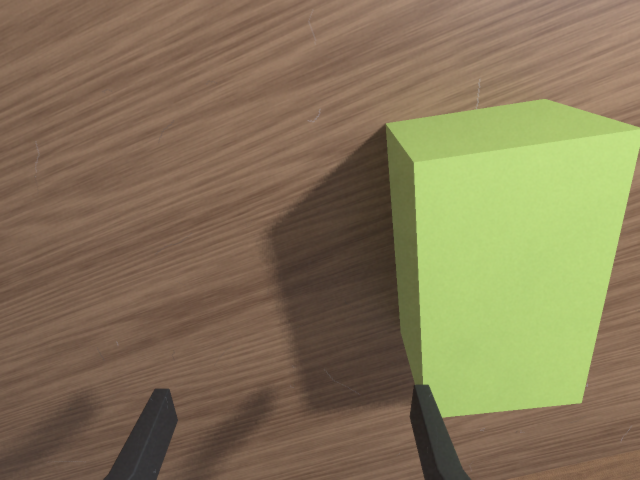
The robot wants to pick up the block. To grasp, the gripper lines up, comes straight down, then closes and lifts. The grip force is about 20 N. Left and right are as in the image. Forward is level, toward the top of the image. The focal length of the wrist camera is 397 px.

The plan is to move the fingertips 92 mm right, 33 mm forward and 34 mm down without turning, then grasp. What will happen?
A finger hits the block on the way in.

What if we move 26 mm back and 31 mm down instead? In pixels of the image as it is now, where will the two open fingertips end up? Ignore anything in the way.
(208, 385) and (389, 383)

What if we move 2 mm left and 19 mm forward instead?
(156, 360) and (412, 356)
